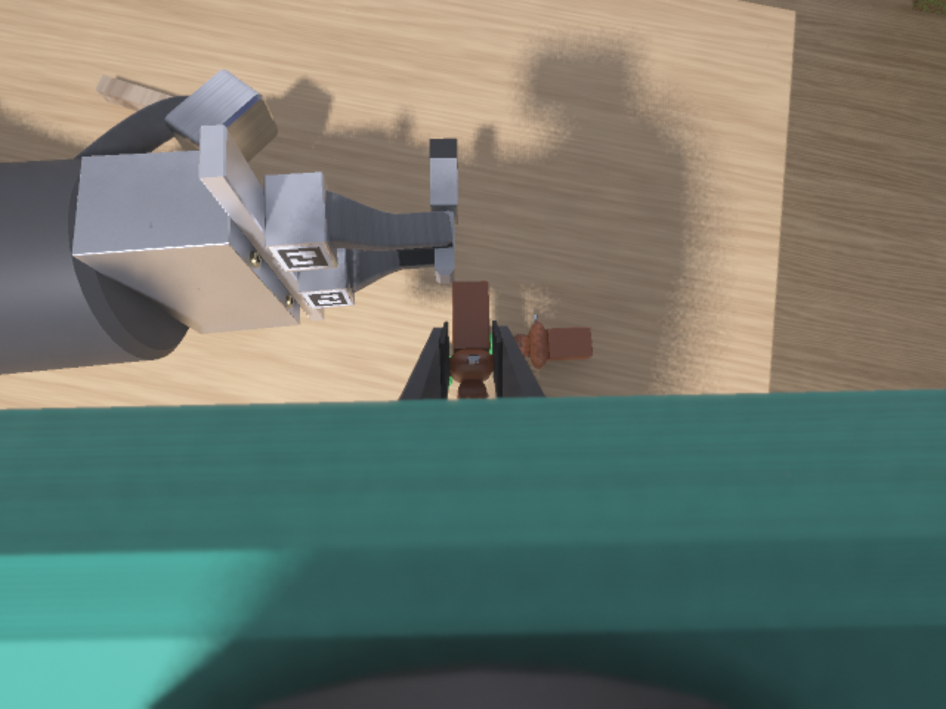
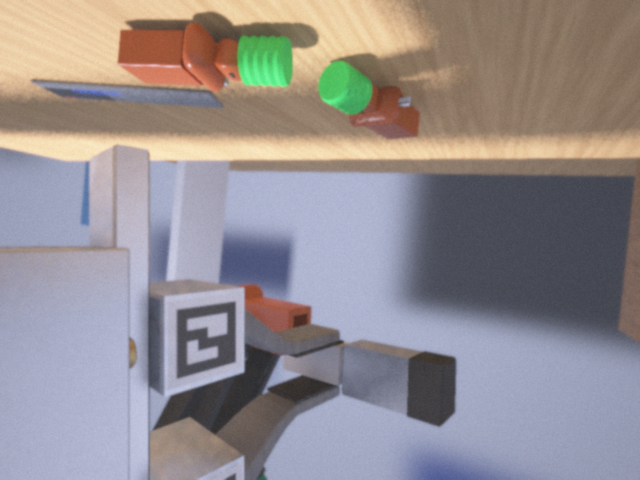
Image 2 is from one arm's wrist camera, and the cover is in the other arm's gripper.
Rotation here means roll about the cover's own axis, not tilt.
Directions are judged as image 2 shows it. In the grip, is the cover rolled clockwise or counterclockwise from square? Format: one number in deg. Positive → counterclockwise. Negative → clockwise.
3
